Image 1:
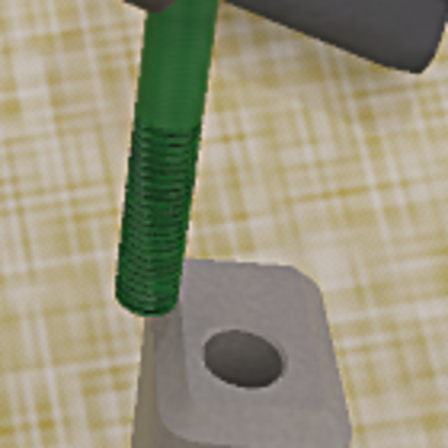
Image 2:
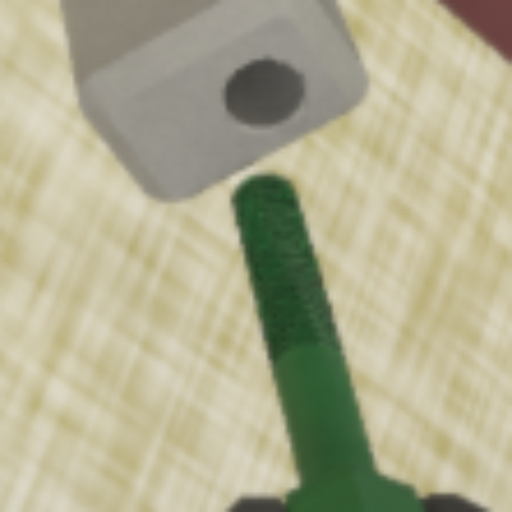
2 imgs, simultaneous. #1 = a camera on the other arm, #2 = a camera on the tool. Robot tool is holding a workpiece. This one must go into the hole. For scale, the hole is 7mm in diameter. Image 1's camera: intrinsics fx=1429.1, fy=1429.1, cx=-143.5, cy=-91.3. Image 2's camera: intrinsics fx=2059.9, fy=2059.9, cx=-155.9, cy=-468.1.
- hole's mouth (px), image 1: [242, 355]
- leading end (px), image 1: [145, 296]
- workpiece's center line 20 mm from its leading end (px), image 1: [168, 118]
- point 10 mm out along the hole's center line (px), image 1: [256, 268]
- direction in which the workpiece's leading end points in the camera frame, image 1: [-0.01, 0.89, 0.45]
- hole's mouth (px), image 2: [264, 96]
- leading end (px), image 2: [264, 198]
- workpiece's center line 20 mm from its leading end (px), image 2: [308, 364]
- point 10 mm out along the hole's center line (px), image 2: [288, 171]
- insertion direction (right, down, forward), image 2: [-0.01, -0.36, 0.93]
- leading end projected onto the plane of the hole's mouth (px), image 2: [261, 189]
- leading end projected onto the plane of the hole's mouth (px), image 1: [144, 306]
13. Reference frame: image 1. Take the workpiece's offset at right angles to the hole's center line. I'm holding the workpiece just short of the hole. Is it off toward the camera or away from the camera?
It's off away from the camera.
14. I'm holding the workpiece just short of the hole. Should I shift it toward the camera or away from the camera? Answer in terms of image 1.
I should shift it toward the camera.
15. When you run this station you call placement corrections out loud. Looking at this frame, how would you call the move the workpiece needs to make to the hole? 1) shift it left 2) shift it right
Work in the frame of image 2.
2
